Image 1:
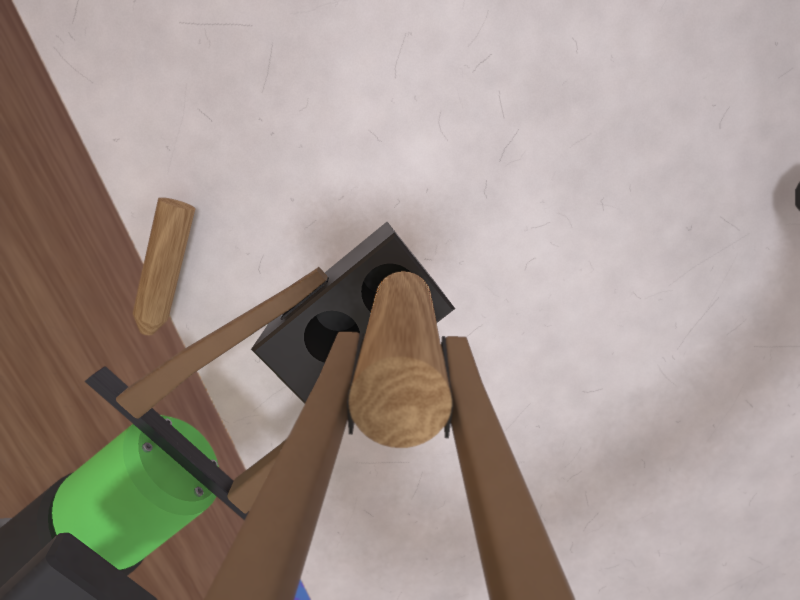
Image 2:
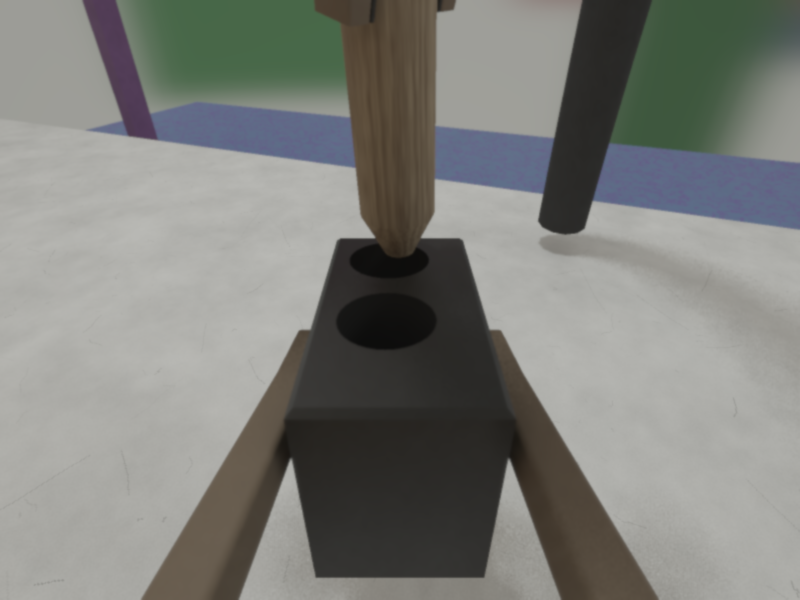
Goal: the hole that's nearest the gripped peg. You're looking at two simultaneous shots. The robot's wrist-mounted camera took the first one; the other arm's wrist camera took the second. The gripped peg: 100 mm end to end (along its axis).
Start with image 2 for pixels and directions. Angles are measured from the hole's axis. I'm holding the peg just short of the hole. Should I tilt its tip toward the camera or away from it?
Toward the camera.
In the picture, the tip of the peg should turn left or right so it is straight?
left
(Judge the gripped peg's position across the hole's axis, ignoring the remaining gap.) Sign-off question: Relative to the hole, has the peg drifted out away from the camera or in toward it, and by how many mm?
Out away from the camera, 5 mm
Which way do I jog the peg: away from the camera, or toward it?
toward
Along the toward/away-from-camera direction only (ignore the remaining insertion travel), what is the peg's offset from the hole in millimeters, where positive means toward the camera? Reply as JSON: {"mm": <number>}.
{"mm": -5}
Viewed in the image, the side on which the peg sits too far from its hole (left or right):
Right
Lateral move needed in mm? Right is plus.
-3 mm
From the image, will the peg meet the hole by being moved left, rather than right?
Yes
